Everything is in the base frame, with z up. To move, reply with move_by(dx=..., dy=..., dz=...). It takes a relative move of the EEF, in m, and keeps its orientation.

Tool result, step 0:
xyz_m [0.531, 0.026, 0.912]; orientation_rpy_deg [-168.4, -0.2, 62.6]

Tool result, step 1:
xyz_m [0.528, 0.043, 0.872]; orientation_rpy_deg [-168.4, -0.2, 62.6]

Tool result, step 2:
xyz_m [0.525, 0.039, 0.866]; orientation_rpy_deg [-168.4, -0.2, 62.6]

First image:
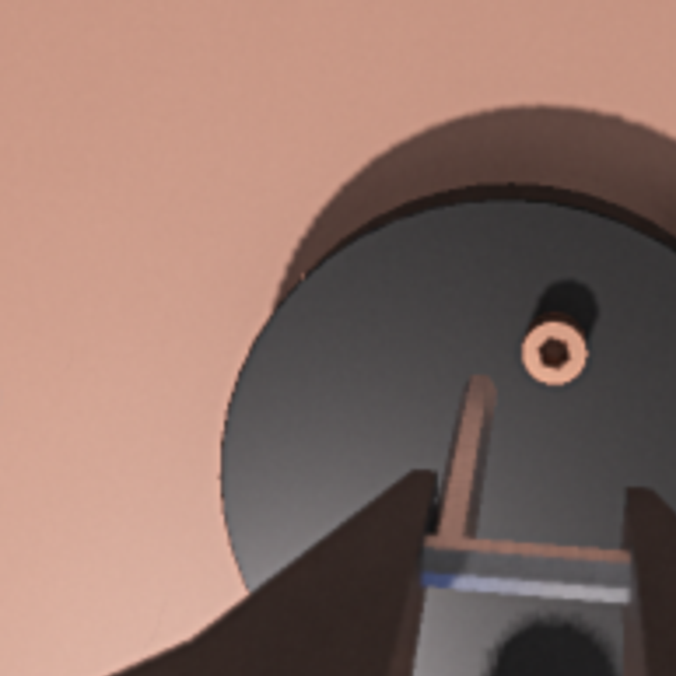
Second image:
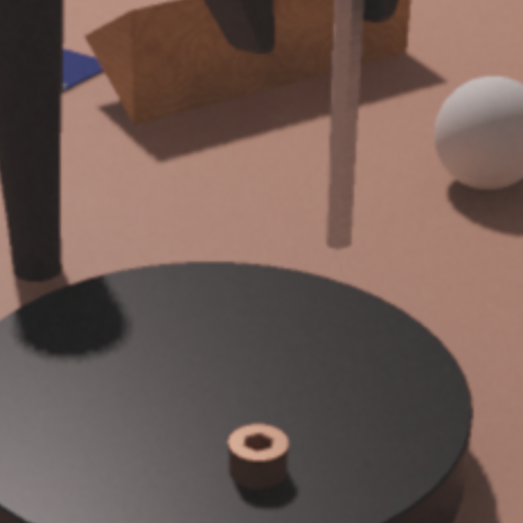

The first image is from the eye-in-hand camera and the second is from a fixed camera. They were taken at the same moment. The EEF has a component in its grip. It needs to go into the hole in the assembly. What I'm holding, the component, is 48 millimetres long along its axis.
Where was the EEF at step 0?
[0.531, 0.026, 0.912]
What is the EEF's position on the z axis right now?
0.866 m
